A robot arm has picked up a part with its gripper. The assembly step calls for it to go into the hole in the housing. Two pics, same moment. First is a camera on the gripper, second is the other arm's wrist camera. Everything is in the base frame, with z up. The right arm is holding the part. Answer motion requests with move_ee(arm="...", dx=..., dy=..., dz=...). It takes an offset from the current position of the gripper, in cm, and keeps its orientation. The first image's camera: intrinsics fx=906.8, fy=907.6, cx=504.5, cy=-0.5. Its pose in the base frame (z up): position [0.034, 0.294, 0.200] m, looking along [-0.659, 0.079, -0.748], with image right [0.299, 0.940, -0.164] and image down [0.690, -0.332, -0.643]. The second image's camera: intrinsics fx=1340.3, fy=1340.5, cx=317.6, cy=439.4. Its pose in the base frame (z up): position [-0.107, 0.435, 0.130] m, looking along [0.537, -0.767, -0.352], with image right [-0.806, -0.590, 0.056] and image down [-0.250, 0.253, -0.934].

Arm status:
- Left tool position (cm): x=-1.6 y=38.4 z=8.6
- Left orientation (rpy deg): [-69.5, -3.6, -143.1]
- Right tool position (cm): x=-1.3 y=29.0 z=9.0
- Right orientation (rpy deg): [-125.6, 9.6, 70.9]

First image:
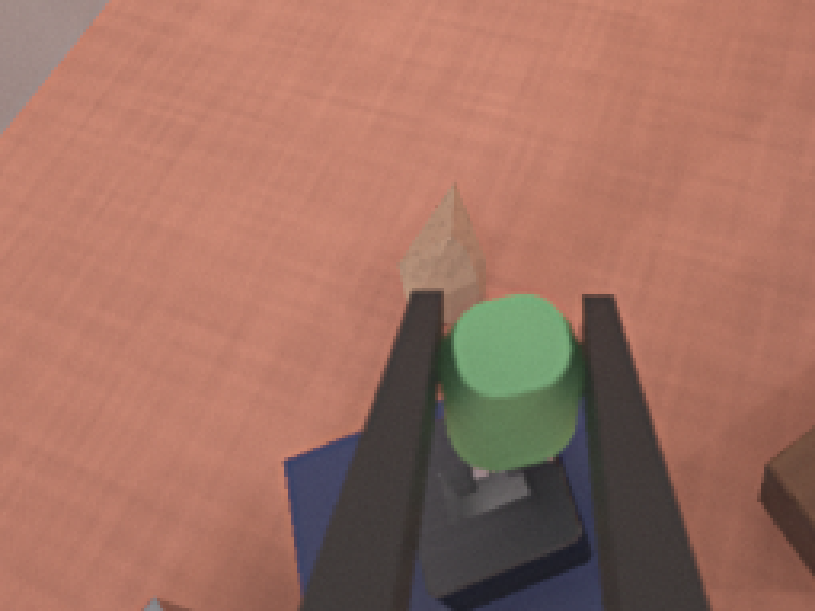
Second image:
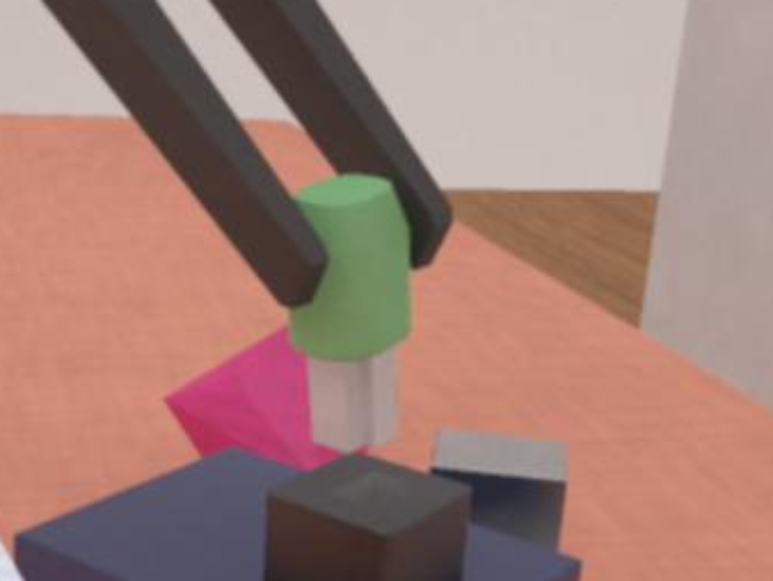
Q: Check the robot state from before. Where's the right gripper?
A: x=-1.3 y=29.0 z=9.0

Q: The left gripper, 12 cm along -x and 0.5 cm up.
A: move_ee(arm="left", dx=-12.0, dy=0.0, dz=0.5)

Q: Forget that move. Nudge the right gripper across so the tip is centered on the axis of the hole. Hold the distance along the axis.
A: move_ee(arm="right", dx=0.1, dy=-0.6, dz=0.0)
